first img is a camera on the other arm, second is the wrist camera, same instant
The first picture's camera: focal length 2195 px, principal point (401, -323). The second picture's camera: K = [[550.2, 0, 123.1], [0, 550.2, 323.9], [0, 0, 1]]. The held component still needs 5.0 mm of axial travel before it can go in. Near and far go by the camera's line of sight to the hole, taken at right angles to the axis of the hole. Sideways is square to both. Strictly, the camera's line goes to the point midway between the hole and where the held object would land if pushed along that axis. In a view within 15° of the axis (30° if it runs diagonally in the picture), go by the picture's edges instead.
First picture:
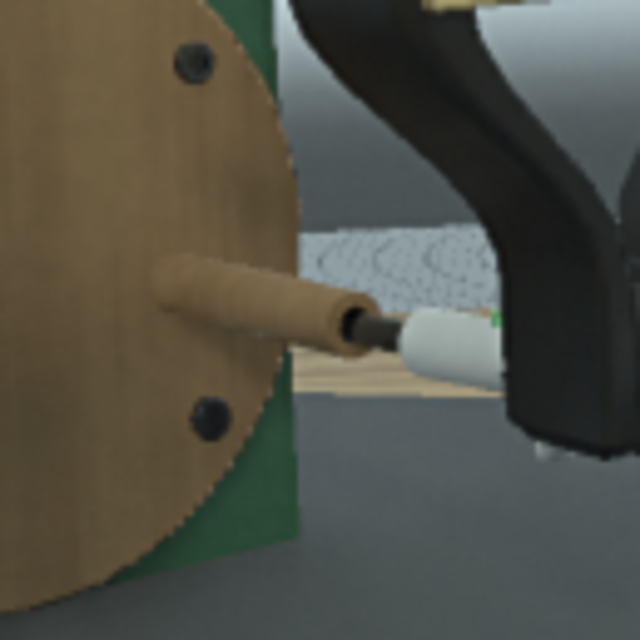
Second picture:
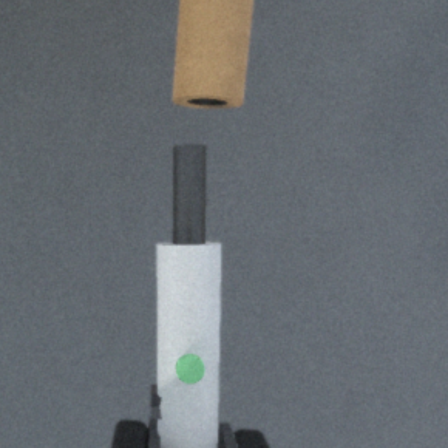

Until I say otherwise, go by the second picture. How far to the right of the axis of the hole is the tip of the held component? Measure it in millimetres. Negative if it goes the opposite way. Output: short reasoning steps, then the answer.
Tip at (189, 146), hole at (207, 102)
Gap along the axis ≈ 5.0 mm
Pushed straight in, it lands at (193, 101)
Its miss has a component of 14.1 px to the left
Scale that way ≈ 8.74 px/mm
Offset = 14.1 / 8.74 = 1.6 mm
Answer: -1.6

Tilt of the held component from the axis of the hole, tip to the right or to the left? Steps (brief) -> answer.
Tip at (189, 146)
30 mm back along its center line: (187, 390)
If it were straight, that would be at (169, 390)
The difference has a component of 18.5 px to the right
At about 7.84 px/mm, that's 18.5 / 7.84 = 2.4 mm
Its back end leans asin(2.4 / 30) = 5° that way, so its tip points to the left
Answer: left
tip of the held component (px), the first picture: (365, 330)
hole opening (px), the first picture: (354, 325)
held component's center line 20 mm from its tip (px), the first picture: (474, 351)
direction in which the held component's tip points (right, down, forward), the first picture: [-0.62, 0.11, 0.77]
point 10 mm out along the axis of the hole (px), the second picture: (199, 191)
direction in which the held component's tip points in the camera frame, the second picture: [-0.02, -0.98, -0.21]
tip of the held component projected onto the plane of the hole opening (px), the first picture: (343, 324)
